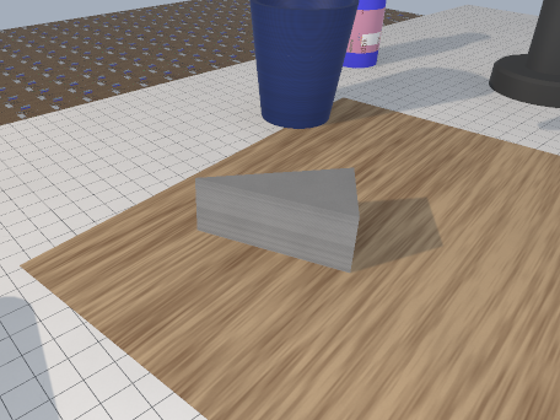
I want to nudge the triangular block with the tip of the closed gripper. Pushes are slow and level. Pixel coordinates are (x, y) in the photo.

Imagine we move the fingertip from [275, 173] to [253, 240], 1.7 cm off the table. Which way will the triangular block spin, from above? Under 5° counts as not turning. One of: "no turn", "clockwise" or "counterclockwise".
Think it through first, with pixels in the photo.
In the photo, it goes mostly down.
The center of mass is at [298, 213].
The push's line passes left of the center of mass.
Pushing down, left of the center of mass, turns it counterclockwise.
Answer: counterclockwise
